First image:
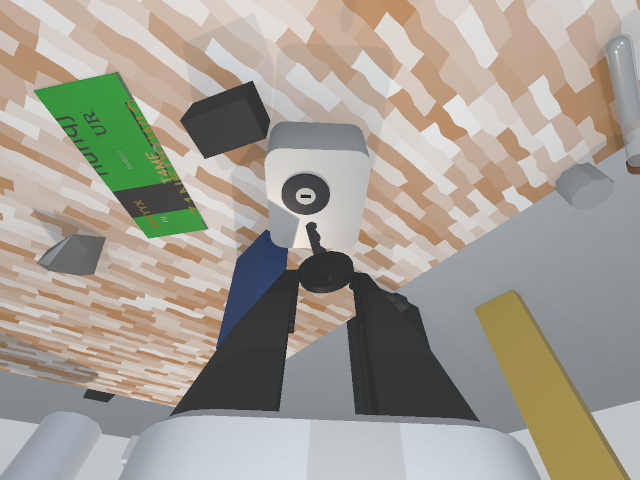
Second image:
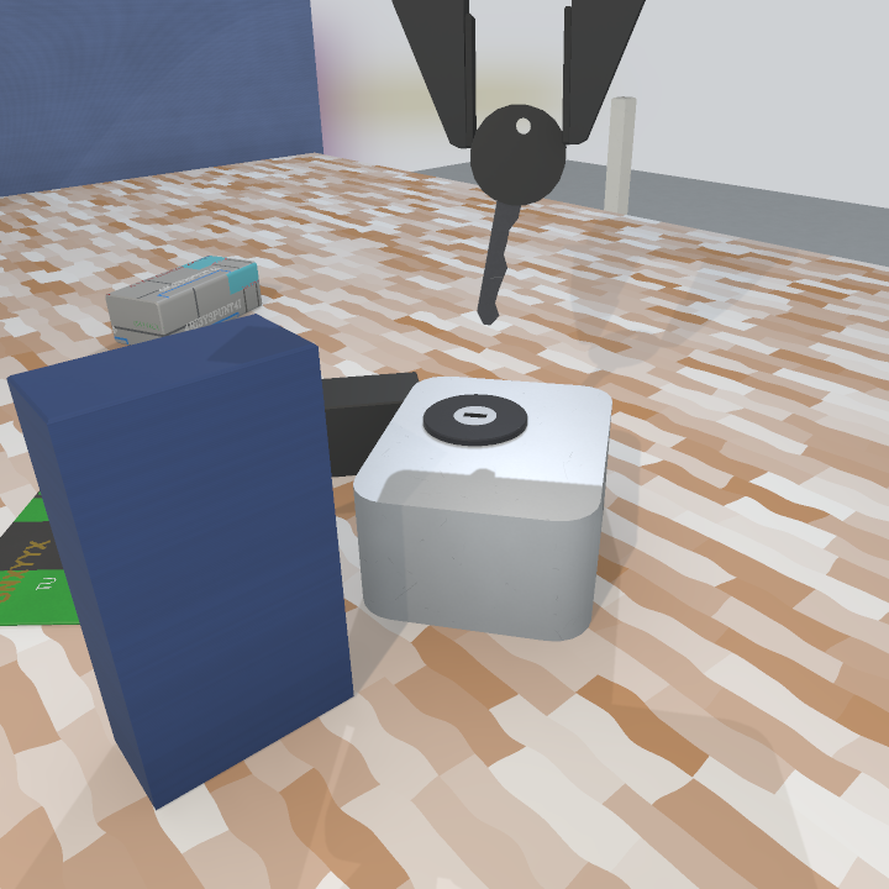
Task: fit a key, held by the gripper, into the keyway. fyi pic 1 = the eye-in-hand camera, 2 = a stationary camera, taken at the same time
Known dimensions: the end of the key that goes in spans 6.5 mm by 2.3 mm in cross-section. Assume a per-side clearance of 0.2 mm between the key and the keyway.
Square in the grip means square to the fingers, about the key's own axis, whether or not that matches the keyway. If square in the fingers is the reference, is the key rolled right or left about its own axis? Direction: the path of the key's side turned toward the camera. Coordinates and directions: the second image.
right
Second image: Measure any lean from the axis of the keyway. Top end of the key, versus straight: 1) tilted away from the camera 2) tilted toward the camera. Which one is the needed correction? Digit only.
2
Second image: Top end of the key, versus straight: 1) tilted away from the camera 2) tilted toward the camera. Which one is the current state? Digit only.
1
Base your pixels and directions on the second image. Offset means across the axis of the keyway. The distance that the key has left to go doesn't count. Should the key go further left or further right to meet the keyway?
left
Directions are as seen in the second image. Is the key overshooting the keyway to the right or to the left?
right
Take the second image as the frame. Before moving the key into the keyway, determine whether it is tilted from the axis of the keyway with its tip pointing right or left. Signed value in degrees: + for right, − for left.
-11
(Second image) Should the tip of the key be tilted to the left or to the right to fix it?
The tip should be tilted to the right.
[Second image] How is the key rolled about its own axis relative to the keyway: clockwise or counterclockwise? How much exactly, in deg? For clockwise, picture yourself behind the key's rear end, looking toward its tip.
counterclockwise, 12°
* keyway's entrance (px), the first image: (305, 196)
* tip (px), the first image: (310, 223)
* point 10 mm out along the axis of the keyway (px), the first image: (305, 206)
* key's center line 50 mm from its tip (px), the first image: (328, 278)
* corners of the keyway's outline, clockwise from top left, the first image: (300, 194), (311, 194), (311, 198), (300, 197)
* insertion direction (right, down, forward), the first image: [-0.02, -0.69, 0.72]
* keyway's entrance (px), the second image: (475, 415)
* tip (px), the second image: (486, 324)
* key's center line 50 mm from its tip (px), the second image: (522, 133)
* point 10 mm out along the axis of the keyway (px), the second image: (475, 384)
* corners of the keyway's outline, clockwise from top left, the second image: (464, 412), (487, 414), (485, 418), (462, 416)
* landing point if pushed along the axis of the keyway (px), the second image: (486, 414)
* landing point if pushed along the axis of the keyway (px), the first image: (310, 194)
